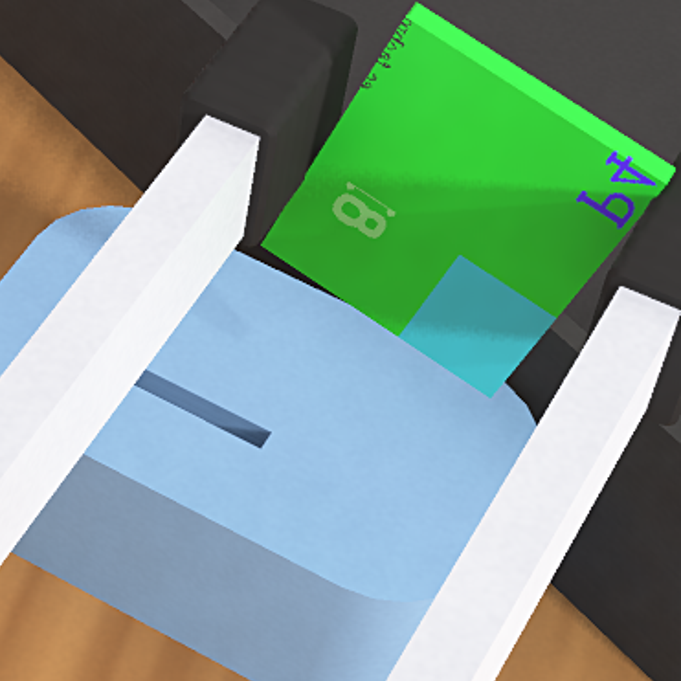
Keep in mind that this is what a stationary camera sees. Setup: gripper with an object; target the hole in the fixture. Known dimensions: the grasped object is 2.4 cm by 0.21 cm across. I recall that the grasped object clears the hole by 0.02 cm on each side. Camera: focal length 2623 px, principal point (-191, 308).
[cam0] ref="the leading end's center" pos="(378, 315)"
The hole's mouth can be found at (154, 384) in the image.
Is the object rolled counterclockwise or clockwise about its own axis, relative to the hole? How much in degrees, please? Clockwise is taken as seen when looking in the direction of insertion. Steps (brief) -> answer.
Across its leading end, its midline runs from (264, 239) to (494, 392)
Matched to the hole, that would run from (264, 239) to (494, 392)
So it's rolled about 0°
Answer: 0°
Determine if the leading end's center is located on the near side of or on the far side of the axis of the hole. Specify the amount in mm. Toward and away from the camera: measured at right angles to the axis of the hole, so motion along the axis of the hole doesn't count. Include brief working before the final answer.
Leading end at (378, 315), hole at (154, 384)
Gap along the axis ≈ 21.8 mm
Pushed straight in, it lands at (331, 465)
Its miss has a component of 32.4 px to the near side
Scale that way ≈ 7.99 px/mm
Offset = 32.4 / 7.99 = 4.1 mm
Answer: 4.1 mm to the near side
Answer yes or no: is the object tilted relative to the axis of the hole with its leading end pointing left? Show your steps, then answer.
Leading end at (378, 315)
30 mm back along its center line: (529, 106)
If it were straight, that would be at (456, 70)
The difference has a component of 80.1 px right
At about 12.86 px/mm, that's 80.1 / 12.86 = 6.2 mm
Its top leans asin(6.2 / 30) = 12° that way, so its leading end points left
Answer: Yes
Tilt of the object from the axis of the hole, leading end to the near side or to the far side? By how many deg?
3° to the far side
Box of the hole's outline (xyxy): [39, 322, 272, 448]
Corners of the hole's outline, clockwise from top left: (51, 322), (272, 432), (260, 448), (39, 337)
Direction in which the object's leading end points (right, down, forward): [-0.23, 0.56, 0.80]
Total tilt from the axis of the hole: 12°
